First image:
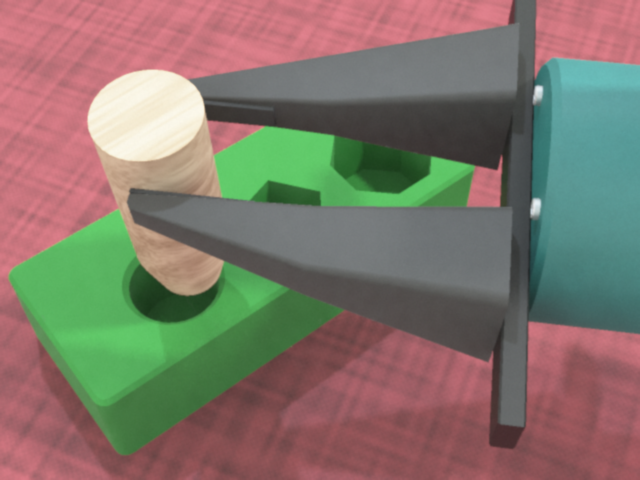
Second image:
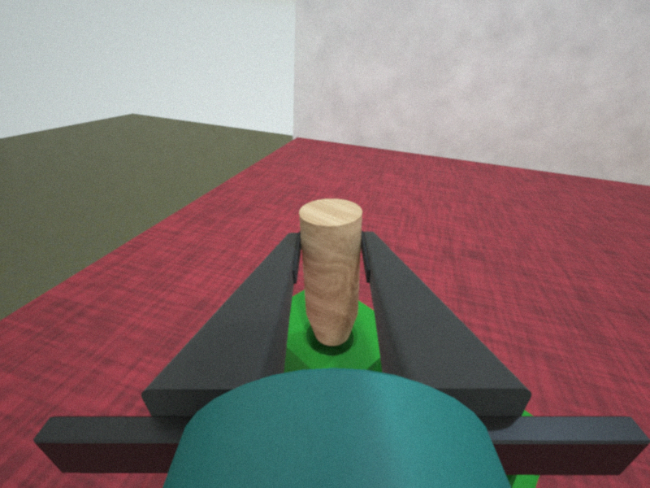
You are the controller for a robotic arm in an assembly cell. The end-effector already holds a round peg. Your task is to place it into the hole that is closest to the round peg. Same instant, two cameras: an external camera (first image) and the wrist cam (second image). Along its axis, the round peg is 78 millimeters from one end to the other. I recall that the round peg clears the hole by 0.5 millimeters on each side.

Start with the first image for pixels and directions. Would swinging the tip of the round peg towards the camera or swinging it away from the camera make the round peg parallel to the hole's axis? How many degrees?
towards, 5 deg
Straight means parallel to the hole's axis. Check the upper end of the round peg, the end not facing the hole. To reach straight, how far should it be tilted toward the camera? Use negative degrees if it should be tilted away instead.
-5°
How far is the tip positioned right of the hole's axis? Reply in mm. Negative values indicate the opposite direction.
6.2
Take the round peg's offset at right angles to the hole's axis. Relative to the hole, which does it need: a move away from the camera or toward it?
away
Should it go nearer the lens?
No
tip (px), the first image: (190, 267)
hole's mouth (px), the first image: (173, 280)
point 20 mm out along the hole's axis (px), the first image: (165, 245)
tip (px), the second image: (332, 332)
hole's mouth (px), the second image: (330, 333)
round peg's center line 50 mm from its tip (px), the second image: (331, 261)
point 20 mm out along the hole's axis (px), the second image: (332, 309)
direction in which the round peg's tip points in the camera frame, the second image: [0.03, 0.86, 0.52]
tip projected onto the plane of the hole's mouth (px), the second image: (331, 341)
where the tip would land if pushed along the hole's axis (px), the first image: (193, 281)
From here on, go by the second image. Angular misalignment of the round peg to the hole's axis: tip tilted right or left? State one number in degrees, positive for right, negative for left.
5
